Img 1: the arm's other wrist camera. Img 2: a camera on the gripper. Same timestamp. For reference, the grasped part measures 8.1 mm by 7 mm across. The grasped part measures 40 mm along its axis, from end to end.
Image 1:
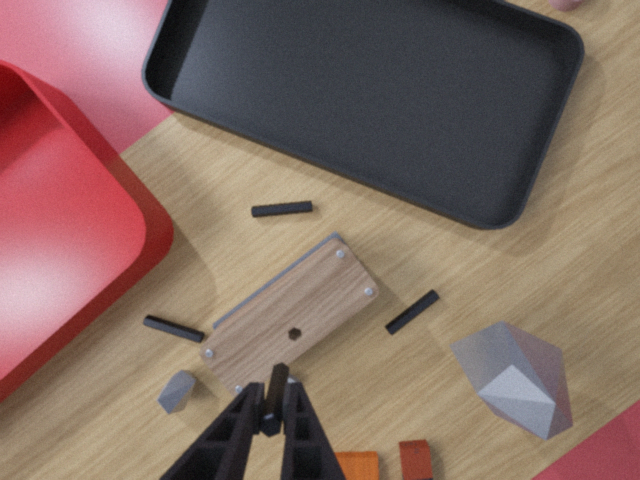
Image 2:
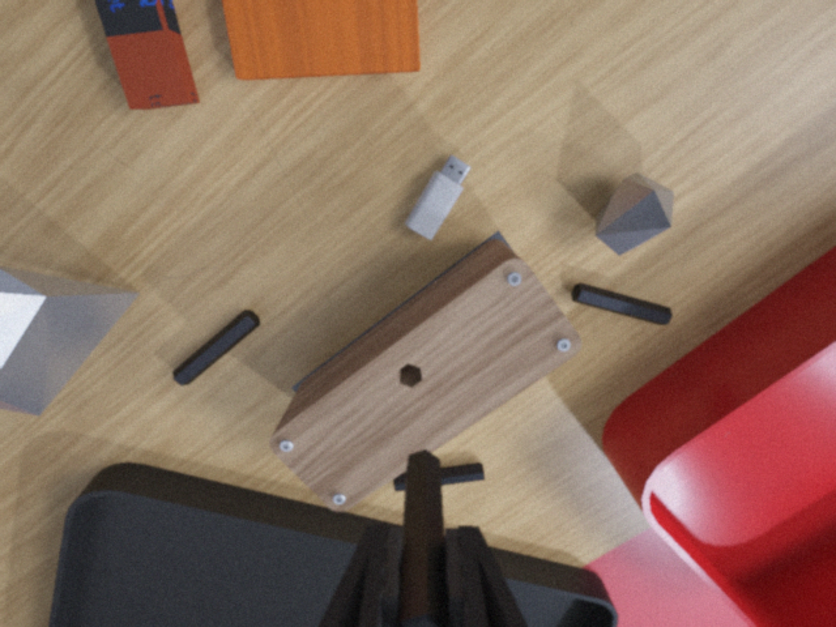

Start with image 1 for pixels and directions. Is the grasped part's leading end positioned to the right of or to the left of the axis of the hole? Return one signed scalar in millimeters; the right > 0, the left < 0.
-4.0
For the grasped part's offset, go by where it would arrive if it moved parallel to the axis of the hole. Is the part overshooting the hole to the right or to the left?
left
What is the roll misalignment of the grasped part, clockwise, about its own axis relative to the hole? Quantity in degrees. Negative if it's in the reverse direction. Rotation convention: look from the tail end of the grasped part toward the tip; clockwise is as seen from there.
17
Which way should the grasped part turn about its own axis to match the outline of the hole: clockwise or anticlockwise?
anticlockwise
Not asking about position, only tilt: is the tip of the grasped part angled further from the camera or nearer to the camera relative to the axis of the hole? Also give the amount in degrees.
0°
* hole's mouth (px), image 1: (295, 334)
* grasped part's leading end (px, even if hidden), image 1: (280, 370)
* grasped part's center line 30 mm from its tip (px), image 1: (273, 409)
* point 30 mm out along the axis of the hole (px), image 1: (292, 356)
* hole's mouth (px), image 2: (409, 375)
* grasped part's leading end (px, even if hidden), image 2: (422, 463)
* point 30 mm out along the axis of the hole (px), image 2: (406, 427)
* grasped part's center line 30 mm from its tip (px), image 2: (422, 579)
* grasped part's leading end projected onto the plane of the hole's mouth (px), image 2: (423, 376)
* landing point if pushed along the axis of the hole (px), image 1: (287, 334)
